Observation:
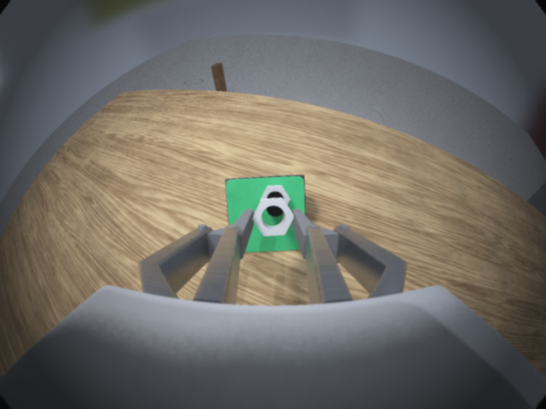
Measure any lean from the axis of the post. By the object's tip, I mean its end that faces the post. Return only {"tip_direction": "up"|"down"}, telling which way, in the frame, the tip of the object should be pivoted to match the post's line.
{"tip_direction": "up"}
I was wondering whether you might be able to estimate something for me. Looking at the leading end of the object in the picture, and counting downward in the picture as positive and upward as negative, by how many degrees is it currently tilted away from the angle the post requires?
+6°
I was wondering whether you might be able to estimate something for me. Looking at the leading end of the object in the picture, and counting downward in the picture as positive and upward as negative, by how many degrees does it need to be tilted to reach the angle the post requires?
-6°
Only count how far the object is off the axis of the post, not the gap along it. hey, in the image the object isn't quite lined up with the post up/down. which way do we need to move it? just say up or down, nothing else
up
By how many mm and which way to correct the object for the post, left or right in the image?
3 mm right
